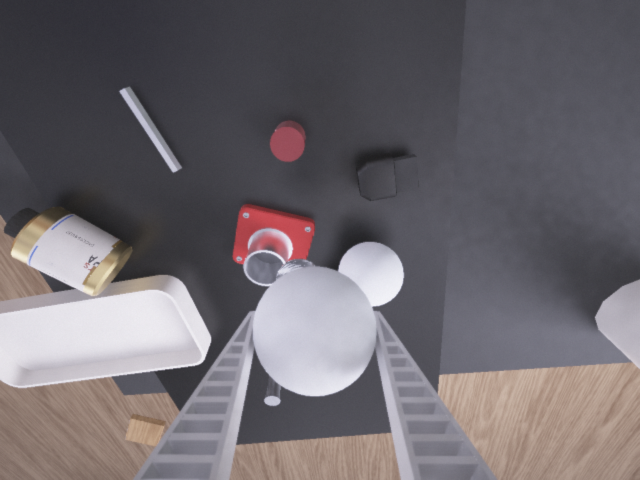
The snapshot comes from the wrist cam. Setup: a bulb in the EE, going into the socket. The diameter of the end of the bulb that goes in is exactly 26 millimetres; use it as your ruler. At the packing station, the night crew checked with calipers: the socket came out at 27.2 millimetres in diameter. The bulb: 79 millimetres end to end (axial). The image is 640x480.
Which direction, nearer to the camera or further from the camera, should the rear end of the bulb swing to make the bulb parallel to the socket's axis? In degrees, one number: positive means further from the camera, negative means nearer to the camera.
19
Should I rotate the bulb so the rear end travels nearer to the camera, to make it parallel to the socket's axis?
no
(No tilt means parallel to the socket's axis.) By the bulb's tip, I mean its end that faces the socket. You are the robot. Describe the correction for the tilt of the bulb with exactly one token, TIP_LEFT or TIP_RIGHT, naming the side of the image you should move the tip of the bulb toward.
TIP_RIGHT
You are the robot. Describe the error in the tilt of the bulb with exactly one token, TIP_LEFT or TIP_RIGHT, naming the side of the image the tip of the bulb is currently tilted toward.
TIP_LEFT
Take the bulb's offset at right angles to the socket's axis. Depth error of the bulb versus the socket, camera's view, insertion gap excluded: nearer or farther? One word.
nearer
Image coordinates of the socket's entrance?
(265, 268)
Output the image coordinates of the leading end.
(298, 279)
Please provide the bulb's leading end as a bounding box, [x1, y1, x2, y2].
[277, 259, 318, 298]
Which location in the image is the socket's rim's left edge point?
(245, 265)
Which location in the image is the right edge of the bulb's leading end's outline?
(318, 281)
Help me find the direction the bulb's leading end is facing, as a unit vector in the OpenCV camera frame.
[-0.16, -0.21, 0.97]
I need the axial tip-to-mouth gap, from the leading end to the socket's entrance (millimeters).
33 mm
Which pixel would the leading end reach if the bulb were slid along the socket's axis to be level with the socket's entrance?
(300, 248)
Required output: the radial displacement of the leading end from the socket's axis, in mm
30 mm
